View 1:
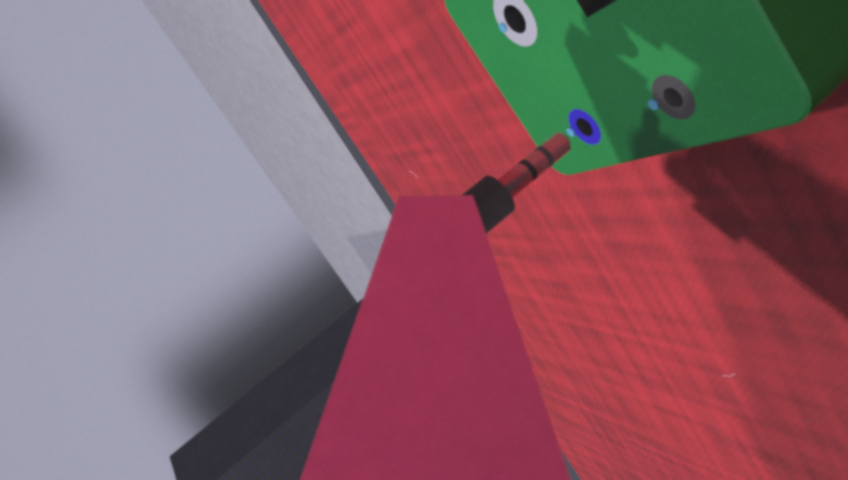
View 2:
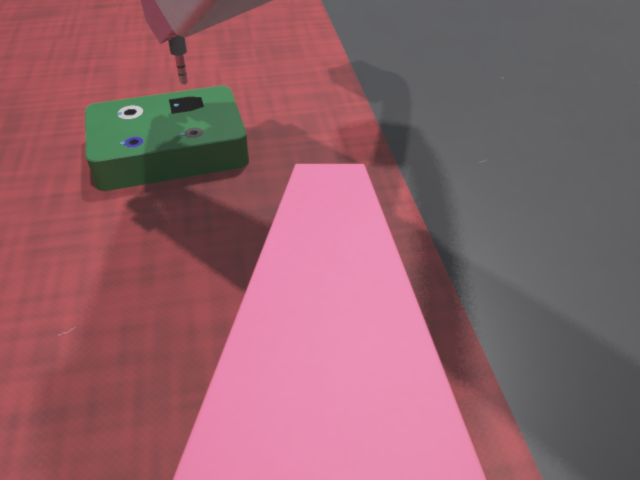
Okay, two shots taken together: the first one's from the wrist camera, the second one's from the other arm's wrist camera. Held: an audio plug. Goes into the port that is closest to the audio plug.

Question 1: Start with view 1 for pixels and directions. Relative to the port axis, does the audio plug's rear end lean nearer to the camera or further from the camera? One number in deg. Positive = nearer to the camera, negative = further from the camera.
0
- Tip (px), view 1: (564, 140)
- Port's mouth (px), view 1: (673, 97)
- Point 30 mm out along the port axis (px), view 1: (544, 206)
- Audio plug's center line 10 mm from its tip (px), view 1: (518, 178)
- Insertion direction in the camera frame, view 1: [0.74, -0.60, 0.30]
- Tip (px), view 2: (184, 83)
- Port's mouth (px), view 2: (193, 132)
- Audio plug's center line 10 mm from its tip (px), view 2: (180, 61)
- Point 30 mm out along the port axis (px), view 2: (182, 69)
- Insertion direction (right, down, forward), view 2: [-0.01, 0.72, 0.70]
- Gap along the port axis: 20.9 mm
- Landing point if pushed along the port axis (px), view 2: (191, 125)
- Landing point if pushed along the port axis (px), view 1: (653, 67)
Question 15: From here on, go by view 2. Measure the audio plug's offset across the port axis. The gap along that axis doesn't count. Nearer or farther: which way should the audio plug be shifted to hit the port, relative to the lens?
Nearer
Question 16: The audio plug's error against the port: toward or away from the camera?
Away
